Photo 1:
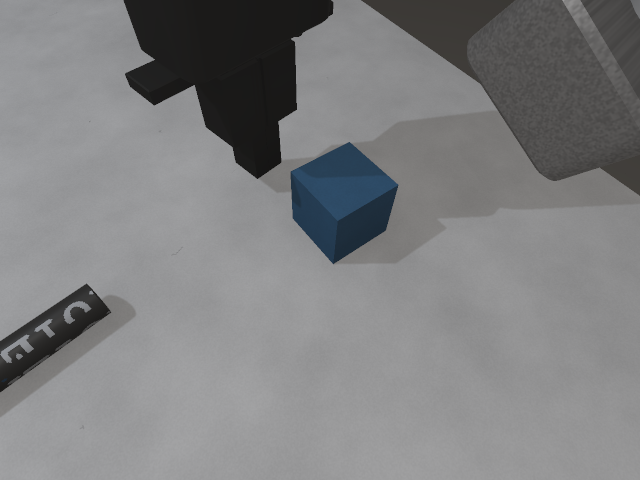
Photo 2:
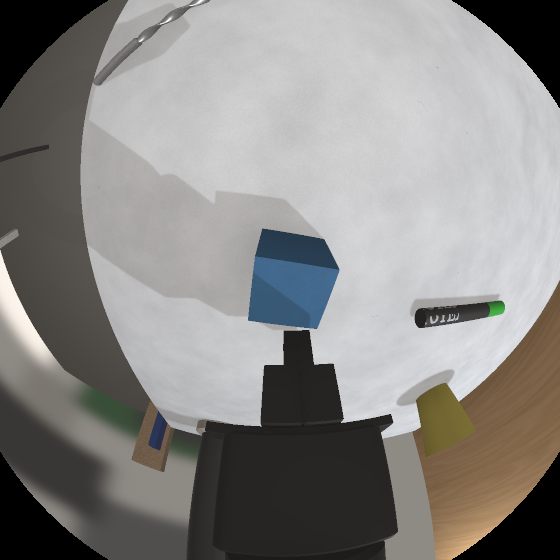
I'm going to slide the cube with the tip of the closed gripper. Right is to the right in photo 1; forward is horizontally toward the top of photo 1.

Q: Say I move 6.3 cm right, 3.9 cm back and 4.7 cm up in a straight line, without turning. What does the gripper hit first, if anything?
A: The cube
